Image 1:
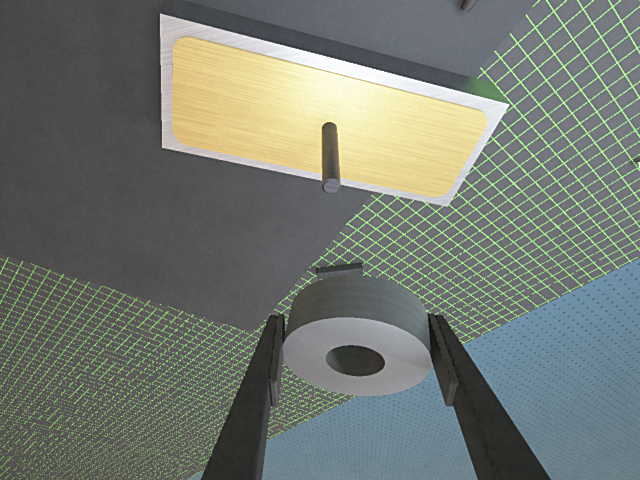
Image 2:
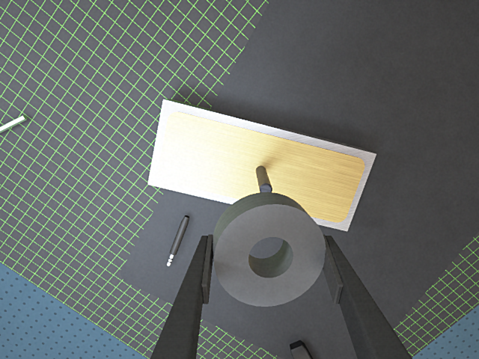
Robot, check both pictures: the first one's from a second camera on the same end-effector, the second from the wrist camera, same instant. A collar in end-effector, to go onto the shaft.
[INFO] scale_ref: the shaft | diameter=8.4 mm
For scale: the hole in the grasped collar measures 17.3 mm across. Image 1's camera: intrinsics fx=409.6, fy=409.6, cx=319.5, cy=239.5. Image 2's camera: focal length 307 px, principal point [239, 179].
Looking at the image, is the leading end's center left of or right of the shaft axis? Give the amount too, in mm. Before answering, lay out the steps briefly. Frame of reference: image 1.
Leading end at [357, 319], shaft at [331, 187]
Gap along the axis ≈ 69.5 mm
Pushed straight on, it lands at [347, 186]
Its miss has a component of 15.8 px right
Scale that way ≈ 2.29 px/mm
Offset = 15.8 / 2.29 = 6.9 mm
=> 6.9 mm right
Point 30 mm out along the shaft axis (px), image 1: [332, 234]
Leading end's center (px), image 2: [263, 240]
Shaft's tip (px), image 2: [266, 189]
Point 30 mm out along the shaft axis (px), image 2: [270, 206]
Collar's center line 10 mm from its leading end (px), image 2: [268, 251]
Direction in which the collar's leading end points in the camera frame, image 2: [-0.12, -0.26, 0.96]
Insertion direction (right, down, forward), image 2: [0.00, -0.27, 0.96]
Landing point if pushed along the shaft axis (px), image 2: [255, 190]
